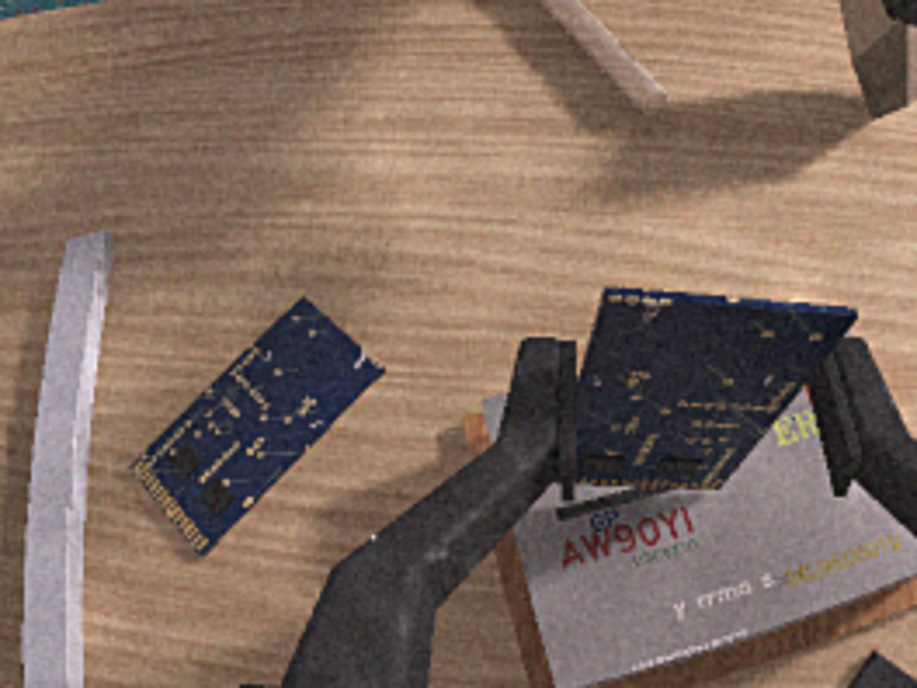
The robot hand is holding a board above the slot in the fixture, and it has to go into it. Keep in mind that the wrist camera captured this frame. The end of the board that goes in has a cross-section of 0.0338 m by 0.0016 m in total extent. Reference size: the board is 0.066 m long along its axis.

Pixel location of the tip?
(636, 483)
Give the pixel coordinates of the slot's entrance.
(640, 492)
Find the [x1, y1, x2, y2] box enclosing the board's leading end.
[551, 476, 718, 490]
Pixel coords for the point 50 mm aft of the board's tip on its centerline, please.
(703, 363)
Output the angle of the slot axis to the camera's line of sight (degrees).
17 degrees
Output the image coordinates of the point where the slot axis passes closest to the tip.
(641, 486)
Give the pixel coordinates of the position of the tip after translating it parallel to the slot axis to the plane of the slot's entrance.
(635, 489)
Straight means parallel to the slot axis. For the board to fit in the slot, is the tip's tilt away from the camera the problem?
No
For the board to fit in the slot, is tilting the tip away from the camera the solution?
Yes
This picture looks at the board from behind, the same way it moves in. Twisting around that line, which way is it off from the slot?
Clockwise.
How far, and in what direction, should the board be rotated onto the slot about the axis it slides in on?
16 degrees counterclockwise
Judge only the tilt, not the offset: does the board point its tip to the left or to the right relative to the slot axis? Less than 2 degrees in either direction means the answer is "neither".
left
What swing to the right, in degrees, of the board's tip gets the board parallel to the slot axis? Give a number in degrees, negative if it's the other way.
7
